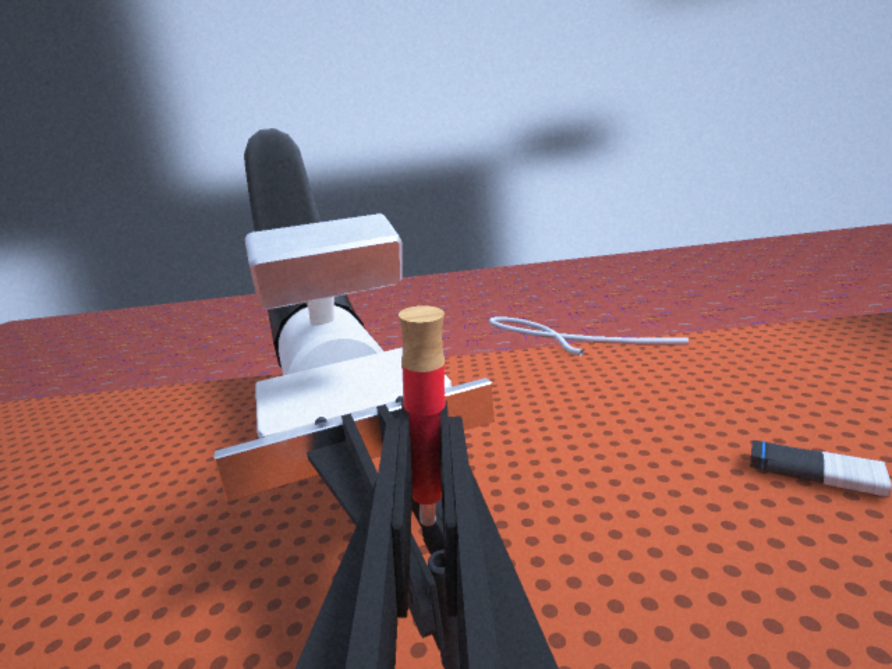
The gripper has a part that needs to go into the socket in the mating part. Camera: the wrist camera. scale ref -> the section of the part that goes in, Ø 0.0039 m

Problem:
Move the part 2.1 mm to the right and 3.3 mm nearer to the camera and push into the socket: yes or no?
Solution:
No. Tilt the part's tail end 5 degrees to the left and 3 degrees further from the camera, pivoting on its tip. Then make that move, and push it straight in.
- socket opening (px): [441, 560]
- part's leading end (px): [428, 520]
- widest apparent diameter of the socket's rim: 18 px
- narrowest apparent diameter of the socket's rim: 14 px
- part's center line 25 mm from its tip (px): [425, 433]
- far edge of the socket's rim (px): [440, 553]
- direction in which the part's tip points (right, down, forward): [0.02, 0.92, 0.38]
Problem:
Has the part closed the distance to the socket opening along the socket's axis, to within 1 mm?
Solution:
no
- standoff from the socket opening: 9.5 mm
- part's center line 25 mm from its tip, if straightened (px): [415, 430]
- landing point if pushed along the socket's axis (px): [432, 550]
